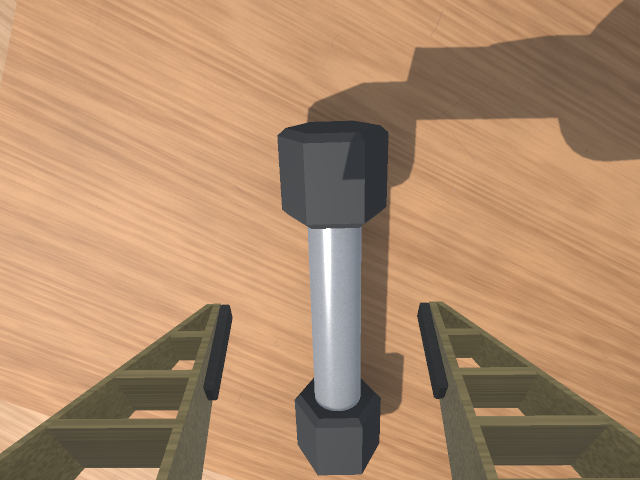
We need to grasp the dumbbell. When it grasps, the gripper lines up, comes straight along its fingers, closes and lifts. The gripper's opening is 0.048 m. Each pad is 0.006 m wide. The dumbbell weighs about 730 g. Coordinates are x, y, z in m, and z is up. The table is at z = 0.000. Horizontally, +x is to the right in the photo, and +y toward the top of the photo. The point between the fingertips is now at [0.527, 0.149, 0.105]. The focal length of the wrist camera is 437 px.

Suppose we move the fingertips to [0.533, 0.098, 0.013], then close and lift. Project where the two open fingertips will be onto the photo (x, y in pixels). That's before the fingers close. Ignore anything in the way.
[287, 301] and [384, 300]

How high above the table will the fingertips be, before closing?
0.013 m

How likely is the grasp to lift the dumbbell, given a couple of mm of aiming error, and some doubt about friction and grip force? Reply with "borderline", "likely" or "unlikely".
likely
